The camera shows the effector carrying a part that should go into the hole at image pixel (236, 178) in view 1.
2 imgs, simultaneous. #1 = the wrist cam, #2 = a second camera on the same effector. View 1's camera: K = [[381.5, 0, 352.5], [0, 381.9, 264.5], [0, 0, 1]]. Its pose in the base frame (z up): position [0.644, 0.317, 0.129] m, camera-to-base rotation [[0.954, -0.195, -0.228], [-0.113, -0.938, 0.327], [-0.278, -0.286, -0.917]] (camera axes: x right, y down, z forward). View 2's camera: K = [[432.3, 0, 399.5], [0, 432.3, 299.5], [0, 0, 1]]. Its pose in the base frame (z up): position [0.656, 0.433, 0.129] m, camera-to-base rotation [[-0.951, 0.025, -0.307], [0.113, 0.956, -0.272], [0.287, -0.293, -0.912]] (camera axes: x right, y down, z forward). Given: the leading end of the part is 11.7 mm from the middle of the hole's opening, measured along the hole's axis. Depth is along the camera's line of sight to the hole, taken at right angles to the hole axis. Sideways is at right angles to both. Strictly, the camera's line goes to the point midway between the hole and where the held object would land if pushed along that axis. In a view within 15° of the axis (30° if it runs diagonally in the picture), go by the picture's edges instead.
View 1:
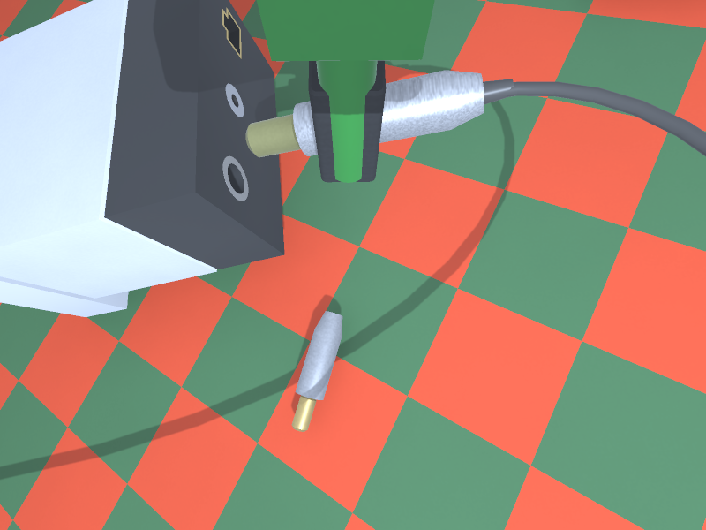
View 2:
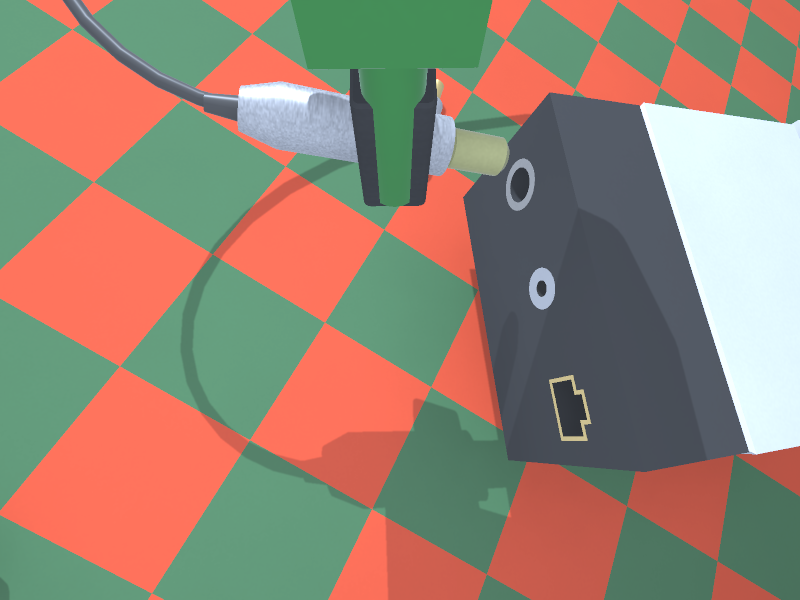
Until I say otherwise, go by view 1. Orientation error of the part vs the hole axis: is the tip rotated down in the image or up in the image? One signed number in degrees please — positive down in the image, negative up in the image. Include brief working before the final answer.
Tip at [251, 141]
50 mm back along its center line: [458, 98]
If it were straight, that would be at [455, 80]
The difference has a component of 19.1 px down in the image
At about 4.94 px/mm, that's 19.1 / 4.94 = 3.9 mm
Its rear end leans asin(3.9 / 50) = 4° that way, so its tip points up in the image
So: -4
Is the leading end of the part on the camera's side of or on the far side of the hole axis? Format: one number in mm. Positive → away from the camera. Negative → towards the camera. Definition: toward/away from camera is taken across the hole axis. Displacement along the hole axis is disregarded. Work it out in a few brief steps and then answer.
View 1: tip at [251, 141], hole at [236, 178]
View 2: tip at [502, 157], hole at [519, 185]
Let g be the gap along the axis, d the offset away from view 1's camera, and s the offset downward in view 1
s ≈ -7.9 mm
In view 1 it looks 6.6 mm out along the axis: 0.9 g + 0.45 d + 0.02 s = 6.6
In view 2 it looks -5.6 mm across the axis (down is positive): 0.95 d - 0.31 s = -5.6
Solving: g = 11.7 mm, d = -8.5 mm
So: -8.5
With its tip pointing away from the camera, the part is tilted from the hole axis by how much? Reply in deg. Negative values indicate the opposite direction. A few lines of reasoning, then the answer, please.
If it were straight, the part would be seen about 67° from end-on
It's seen about 63° from end-on
Its rear end leans 67 - 63 = 4° towards the camera, so its tip points away from the camera
So: 4
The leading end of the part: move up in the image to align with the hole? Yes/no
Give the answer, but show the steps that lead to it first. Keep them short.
Tip at [251, 141], hole at [236, 178]
Gap along the axis ≈ 11.7 mm
Pushed straight in, it lands at [211, 153]
Its miss has a component of 31.2 px up in the image
Scale that way ≈ 3.93 px/mm
Offset = 31.2 / 3.93 = 7.9 mm
So: No
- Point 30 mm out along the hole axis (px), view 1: [336, 151]
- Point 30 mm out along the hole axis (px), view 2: [408, 177]
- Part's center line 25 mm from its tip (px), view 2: [393, 137]
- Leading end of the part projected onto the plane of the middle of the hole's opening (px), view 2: [547, 161]
